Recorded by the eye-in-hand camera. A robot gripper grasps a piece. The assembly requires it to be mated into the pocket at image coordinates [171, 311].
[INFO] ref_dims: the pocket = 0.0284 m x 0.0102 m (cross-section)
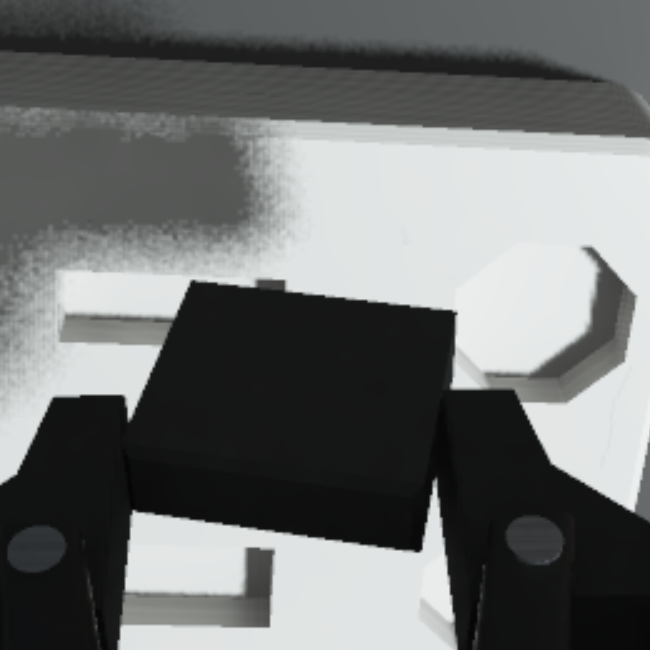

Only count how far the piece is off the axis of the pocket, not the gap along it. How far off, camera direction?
15.4 mm too close to the camera.
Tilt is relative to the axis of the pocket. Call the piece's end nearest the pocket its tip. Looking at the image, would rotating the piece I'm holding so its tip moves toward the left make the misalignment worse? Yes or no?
No
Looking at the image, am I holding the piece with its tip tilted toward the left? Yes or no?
No
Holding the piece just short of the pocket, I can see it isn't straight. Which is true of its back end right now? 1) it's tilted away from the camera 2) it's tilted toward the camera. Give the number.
1
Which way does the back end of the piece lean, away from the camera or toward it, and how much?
Away from the camera, 13 degrees.
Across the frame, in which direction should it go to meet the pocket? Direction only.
left
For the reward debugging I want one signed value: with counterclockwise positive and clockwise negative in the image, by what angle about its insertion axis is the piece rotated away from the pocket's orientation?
4°
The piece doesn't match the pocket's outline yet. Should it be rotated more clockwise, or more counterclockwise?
It should be rotated more clockwise.
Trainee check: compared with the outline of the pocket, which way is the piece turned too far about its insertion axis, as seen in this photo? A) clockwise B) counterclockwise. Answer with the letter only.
B
